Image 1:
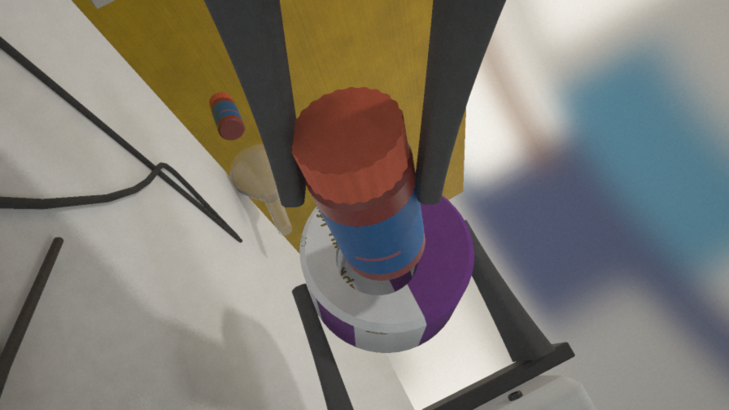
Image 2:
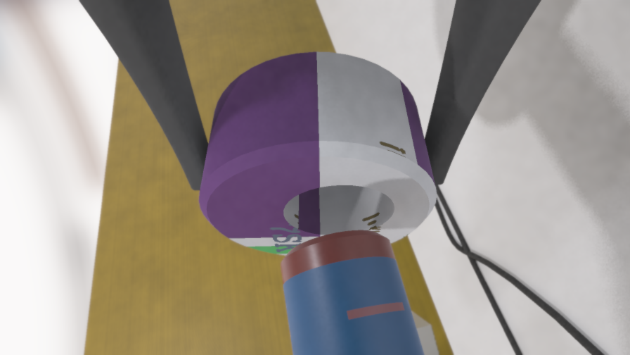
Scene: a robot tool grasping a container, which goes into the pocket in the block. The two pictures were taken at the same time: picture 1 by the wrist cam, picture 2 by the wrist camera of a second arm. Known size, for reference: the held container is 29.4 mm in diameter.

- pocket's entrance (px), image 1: (377,255)
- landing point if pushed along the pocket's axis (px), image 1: (383,257)
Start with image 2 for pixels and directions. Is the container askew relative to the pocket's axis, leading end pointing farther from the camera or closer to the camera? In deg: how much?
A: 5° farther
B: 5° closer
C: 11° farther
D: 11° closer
B
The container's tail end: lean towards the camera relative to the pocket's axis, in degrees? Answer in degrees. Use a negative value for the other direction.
-5
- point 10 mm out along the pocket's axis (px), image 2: (340,246)
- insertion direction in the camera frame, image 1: [0.00, 0.55, 0.84]
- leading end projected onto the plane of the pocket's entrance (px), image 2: (332,211)
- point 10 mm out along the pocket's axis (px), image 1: (377,243)
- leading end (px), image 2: (334,248)
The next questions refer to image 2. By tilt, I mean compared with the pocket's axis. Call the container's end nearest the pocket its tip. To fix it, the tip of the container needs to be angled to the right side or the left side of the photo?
It needs to be angled to the right side.
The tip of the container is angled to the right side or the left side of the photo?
It is angled to the left side.
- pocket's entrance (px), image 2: (338,213)
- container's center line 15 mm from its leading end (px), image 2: (347,306)
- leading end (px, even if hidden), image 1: (384,244)
